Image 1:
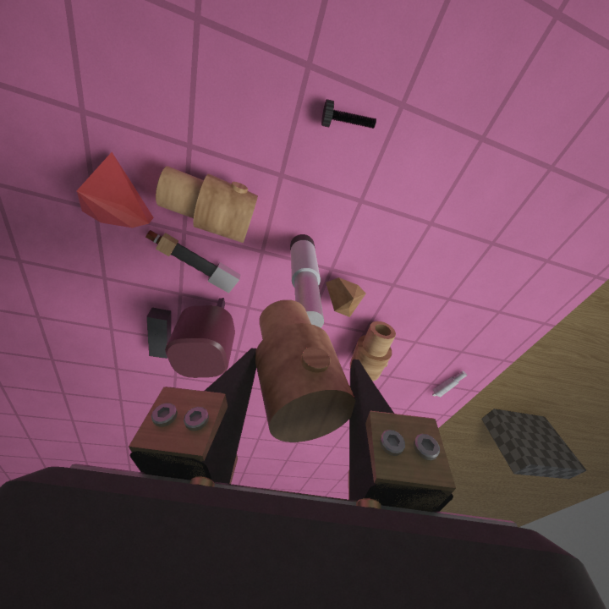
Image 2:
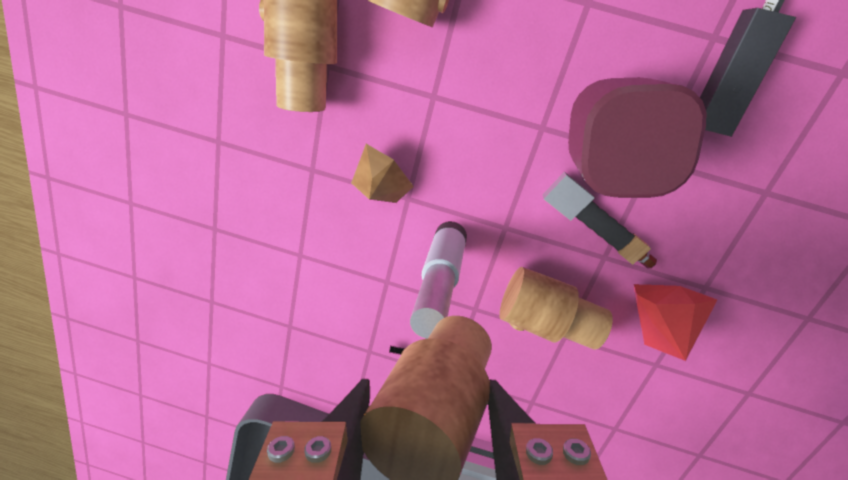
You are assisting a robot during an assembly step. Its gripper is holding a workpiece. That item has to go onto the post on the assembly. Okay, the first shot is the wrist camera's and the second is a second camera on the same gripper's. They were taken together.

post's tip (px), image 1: [310, 321]
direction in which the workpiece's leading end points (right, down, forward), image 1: [-0.26, -0.61, 0.75]
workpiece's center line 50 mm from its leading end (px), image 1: [313, 416]
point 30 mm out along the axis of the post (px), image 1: [315, 371]
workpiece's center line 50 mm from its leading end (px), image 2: [408, 449]
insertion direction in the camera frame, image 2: [0.16, -0.40, 0.90]
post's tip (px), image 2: [427, 323]
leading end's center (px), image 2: [462, 341]
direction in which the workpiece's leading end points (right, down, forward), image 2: [0.36, -0.38, 0.85]
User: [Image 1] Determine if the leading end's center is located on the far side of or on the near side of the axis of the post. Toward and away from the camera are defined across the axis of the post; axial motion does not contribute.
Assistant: near side
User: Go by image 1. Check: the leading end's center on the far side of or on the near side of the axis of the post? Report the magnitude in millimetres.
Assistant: near side, 5.4 mm
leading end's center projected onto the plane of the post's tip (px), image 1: [283, 314]
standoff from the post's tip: 2.8 mm
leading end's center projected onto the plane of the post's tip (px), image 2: [462, 336]
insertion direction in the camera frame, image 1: [-0.05, -0.62, 0.79]
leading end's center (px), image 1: [283, 318]
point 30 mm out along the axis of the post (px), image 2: [413, 379]
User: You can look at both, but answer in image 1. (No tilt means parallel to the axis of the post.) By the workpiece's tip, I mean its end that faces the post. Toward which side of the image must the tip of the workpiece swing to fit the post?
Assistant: Right
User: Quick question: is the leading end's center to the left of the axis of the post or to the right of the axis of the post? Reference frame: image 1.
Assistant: left
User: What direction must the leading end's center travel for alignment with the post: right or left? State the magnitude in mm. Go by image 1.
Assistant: right, 12.8 mm
